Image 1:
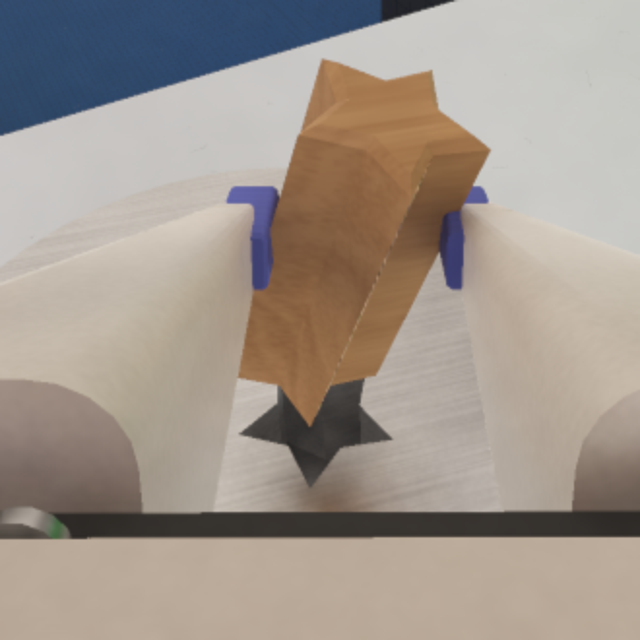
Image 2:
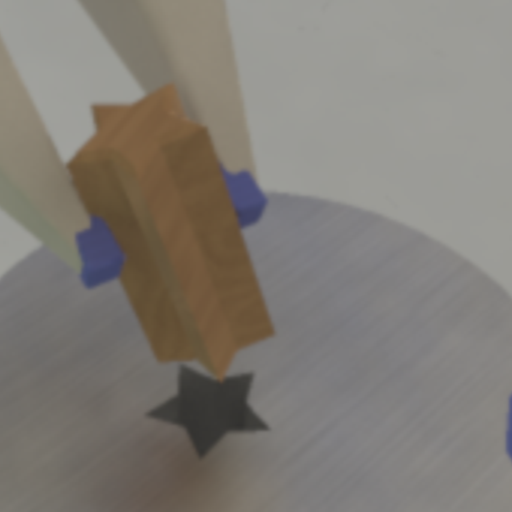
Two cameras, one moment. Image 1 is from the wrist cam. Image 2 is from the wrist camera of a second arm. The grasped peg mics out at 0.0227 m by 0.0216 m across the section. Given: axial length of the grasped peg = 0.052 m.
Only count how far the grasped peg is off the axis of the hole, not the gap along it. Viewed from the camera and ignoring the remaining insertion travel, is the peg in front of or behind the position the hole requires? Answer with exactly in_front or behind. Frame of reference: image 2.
behind
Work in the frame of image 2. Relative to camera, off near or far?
Far
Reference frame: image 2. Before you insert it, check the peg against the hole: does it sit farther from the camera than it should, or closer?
Farther
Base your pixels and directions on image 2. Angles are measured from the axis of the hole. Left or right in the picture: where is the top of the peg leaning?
Left
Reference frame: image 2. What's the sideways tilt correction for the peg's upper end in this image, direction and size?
Right, 16°
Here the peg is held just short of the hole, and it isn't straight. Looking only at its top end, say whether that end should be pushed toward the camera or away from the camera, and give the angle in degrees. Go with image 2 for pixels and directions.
Away from the camera, 4°
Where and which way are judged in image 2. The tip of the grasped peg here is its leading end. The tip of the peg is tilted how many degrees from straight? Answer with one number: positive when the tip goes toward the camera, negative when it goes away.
-4°
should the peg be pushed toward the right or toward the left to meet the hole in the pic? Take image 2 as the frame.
toward the left
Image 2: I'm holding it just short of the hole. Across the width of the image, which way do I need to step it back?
To the left.
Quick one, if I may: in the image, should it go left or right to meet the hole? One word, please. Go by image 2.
left
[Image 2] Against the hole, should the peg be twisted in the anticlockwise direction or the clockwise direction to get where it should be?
clockwise
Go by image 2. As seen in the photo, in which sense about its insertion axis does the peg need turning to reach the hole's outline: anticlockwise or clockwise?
clockwise
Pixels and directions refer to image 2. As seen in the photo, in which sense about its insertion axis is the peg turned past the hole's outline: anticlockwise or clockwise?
anticlockwise
